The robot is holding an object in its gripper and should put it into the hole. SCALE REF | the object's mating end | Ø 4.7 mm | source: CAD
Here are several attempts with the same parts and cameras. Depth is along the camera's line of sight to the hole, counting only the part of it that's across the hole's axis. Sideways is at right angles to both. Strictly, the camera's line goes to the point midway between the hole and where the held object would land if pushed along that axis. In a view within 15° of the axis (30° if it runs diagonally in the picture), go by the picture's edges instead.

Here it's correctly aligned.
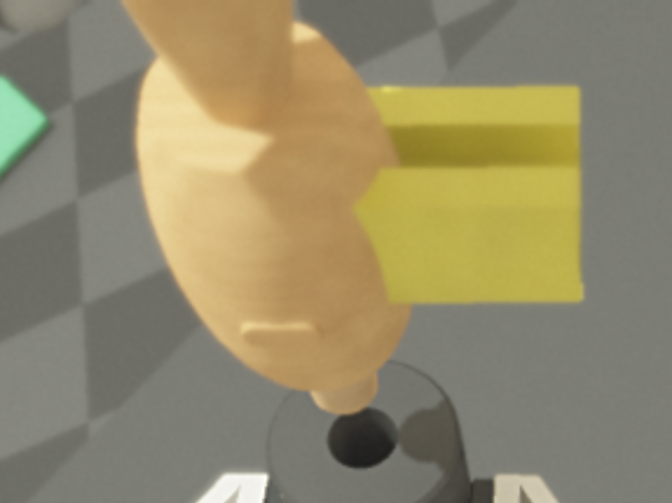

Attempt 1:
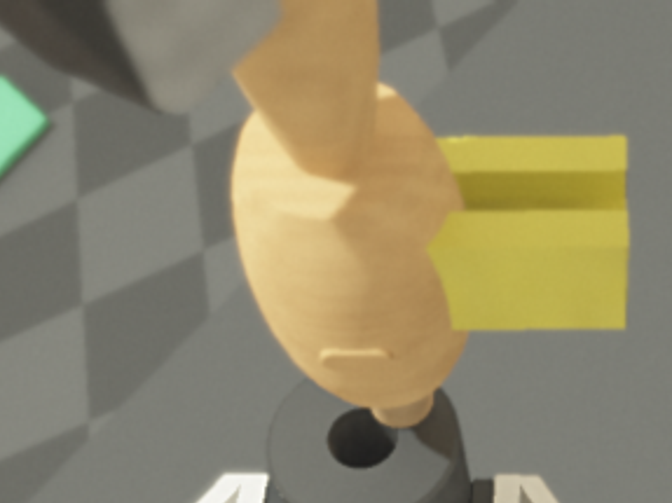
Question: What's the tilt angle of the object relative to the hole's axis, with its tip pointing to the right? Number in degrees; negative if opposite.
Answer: 0
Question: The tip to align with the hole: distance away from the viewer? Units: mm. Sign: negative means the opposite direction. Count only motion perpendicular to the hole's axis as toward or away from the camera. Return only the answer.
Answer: -2
